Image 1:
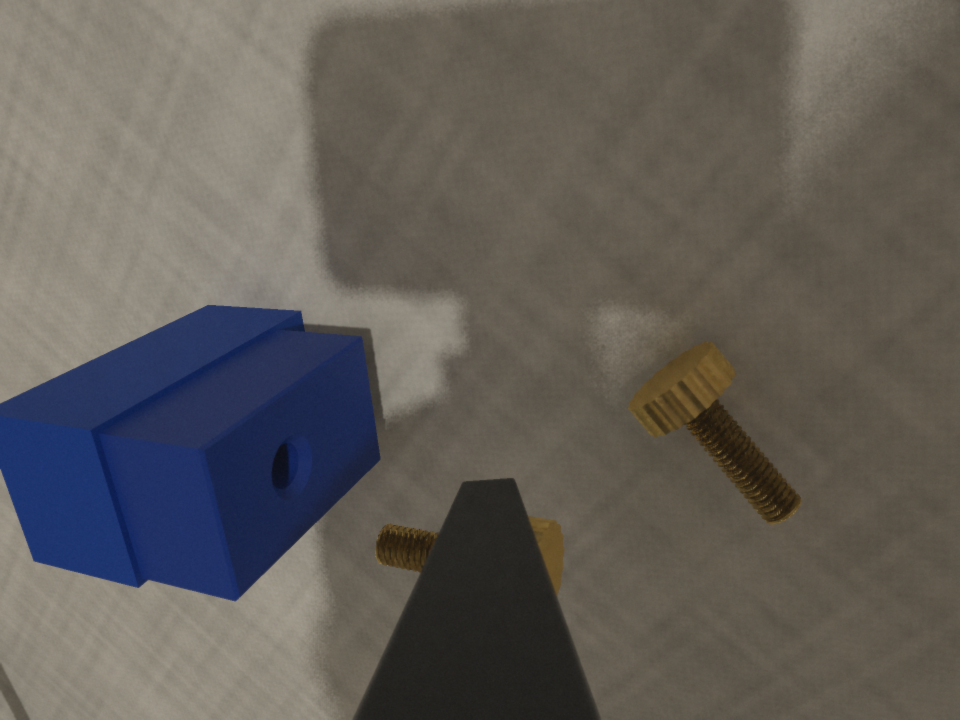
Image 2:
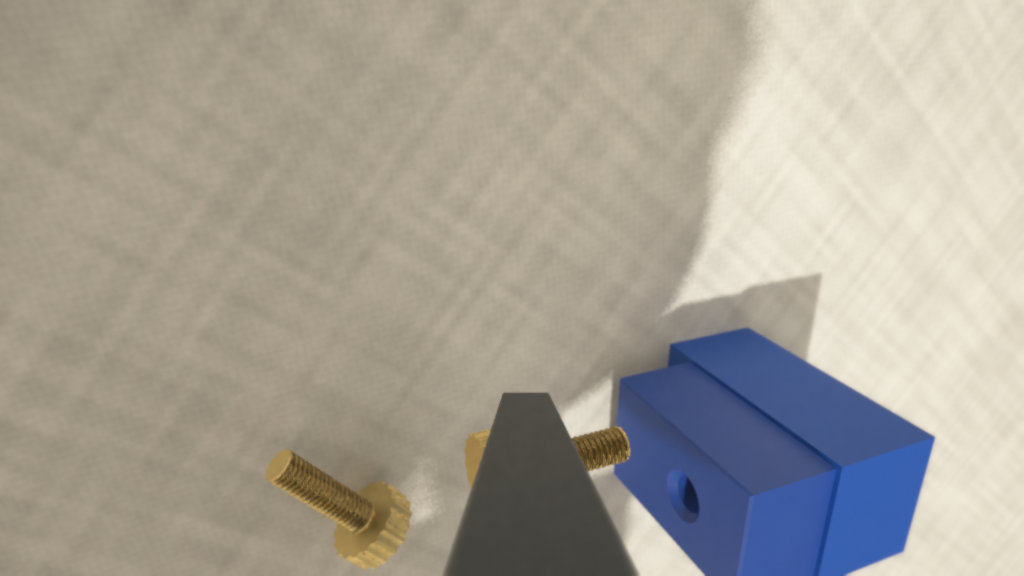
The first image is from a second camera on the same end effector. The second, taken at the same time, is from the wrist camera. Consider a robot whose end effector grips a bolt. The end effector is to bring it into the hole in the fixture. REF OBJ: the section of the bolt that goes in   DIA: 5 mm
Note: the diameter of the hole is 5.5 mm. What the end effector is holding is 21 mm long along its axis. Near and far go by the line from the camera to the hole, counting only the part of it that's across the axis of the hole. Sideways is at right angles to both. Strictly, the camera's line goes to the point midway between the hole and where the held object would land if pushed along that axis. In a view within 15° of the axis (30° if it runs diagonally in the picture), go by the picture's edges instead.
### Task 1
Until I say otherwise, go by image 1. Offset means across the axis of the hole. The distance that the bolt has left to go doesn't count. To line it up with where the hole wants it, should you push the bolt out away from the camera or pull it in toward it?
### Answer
Pull in
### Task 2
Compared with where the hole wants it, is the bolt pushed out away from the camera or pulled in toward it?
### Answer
Pushed out
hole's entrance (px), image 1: (292,467)
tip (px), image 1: (384,543)
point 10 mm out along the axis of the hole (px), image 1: (365,478)
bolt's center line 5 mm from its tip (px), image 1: (421,551)
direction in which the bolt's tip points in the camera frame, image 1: [-0.92, -0.08, 0.39]
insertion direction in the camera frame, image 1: [-0.92, -0.08, 0.39]
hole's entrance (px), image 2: (682,496)
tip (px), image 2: (621,443)
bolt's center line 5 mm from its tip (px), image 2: (589,452)
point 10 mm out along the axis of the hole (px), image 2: (623,514)
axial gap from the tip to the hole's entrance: 9.7 mm
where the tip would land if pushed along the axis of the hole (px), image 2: (680,427)
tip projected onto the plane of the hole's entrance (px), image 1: (317,530)
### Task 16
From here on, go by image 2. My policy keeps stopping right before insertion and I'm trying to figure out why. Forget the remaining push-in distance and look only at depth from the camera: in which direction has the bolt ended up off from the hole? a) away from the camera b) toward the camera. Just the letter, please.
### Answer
b
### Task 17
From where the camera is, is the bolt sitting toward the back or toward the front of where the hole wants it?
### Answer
front
